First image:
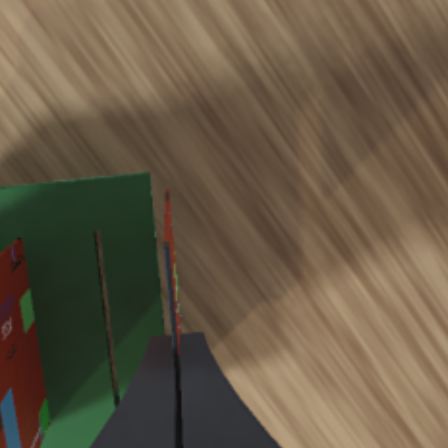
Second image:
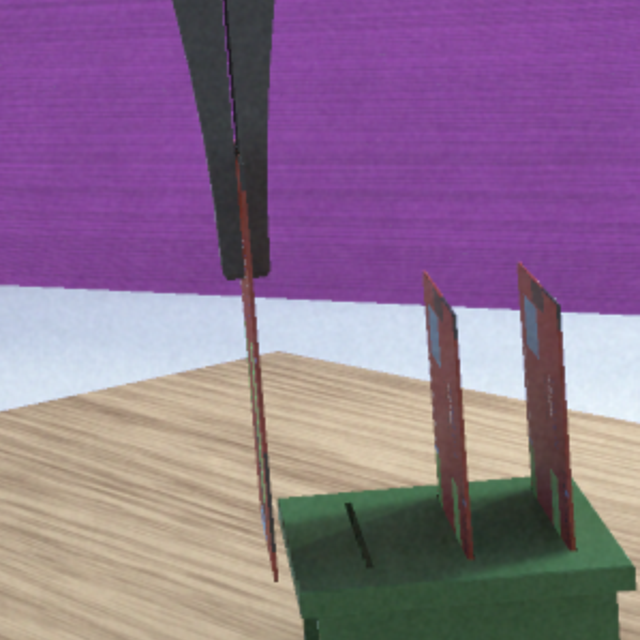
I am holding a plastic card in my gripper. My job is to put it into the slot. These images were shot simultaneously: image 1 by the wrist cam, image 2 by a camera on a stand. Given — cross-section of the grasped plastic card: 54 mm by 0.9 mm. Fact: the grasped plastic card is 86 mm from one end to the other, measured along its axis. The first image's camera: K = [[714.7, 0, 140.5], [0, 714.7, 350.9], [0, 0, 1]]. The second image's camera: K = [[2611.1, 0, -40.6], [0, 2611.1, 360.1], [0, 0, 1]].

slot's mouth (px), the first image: (108, 329)
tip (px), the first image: (176, 291)
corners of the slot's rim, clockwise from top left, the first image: (93, 233), (99, 232), (121, 417), (116, 418)
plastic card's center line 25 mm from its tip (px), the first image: (177, 315)
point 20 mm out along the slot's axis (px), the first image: (101, 351)
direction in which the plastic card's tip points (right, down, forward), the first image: [0.04, -0.31, 0.95]
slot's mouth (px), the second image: (358, 534)
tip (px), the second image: (269, 547)
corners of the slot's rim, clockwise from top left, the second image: (344, 503), (351, 503), (373, 567), (365, 567)
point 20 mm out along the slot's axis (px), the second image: (351, 444)
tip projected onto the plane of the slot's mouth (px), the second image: (269, 553)
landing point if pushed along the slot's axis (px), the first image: (176, 290)
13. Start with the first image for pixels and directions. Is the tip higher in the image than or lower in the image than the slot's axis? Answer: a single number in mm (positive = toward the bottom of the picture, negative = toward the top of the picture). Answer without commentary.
-11.2
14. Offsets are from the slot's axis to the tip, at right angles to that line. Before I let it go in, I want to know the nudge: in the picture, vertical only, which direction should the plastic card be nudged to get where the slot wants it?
Down
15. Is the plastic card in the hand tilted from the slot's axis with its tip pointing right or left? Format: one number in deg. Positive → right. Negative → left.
0
